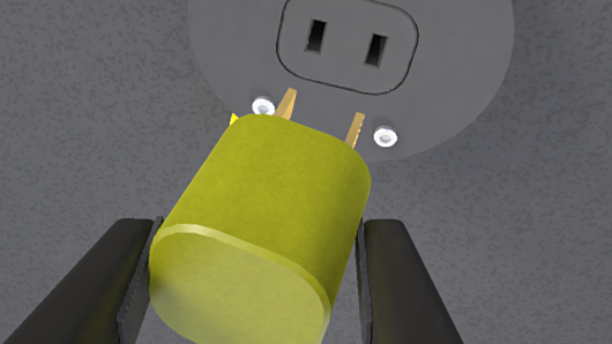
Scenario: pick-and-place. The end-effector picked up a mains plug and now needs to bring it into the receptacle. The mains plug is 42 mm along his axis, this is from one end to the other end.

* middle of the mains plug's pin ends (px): [323, 113]
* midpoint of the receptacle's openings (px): [345, 44]
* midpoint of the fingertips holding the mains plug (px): [260, 233]
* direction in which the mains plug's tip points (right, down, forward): [0.27, -0.49, 0.82]
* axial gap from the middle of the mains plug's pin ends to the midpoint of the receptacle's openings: 21.1 mm
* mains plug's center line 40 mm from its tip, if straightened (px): [281, 310]
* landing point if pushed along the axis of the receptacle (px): [336, 50]

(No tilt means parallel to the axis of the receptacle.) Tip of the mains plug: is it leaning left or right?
Right.

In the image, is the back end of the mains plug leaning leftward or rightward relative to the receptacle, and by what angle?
Leftward, 8°

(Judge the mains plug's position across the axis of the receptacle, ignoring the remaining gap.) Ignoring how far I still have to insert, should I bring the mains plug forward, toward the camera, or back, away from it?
I should bring it forward.

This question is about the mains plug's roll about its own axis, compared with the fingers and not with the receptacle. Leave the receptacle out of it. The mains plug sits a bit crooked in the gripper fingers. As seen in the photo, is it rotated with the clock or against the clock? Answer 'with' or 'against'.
with

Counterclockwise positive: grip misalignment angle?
-12°

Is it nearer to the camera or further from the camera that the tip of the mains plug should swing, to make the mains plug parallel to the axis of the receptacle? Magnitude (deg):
nearer, 1°
